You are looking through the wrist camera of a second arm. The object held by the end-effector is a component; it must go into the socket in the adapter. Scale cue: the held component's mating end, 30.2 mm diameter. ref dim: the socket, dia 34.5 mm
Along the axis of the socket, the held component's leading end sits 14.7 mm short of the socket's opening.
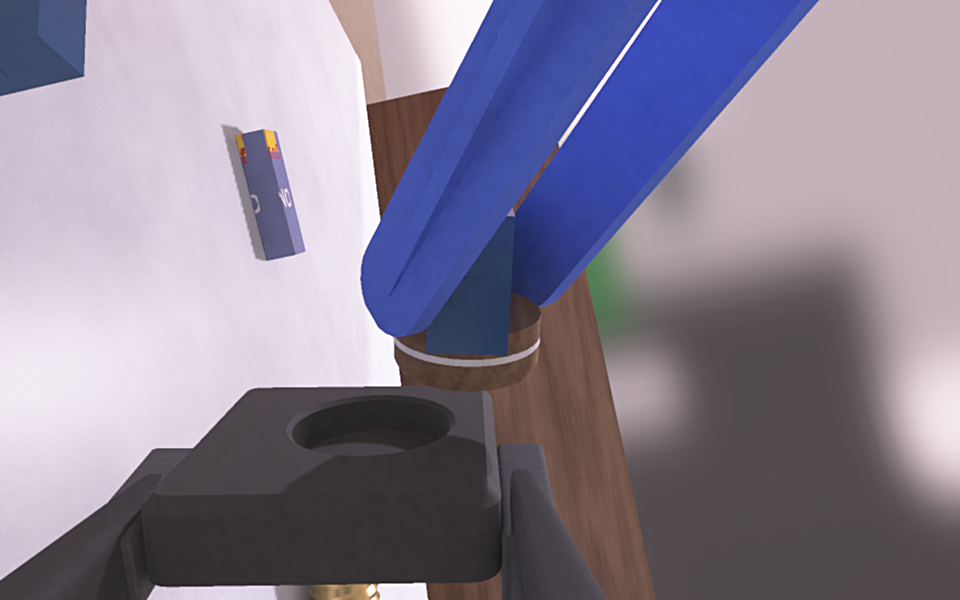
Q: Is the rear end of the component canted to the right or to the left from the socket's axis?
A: Right
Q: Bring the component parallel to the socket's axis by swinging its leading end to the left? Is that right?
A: No
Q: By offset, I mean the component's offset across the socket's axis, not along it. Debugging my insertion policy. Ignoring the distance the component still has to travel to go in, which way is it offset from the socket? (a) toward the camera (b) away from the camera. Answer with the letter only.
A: a
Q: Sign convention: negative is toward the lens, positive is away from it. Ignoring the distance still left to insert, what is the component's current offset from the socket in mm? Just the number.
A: -5.1
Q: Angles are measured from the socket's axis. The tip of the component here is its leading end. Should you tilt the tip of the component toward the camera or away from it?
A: toward
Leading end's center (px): (465, 360)
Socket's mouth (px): (372, 421)
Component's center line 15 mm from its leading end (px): (467, 293)
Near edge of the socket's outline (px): (367, 453)
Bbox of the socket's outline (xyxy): [291, 396, 450, 453]
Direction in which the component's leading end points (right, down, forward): [-0.04, 0.94, 0.33]
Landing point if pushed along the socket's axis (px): (466, 426)
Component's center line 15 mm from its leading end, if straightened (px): (464, 290)
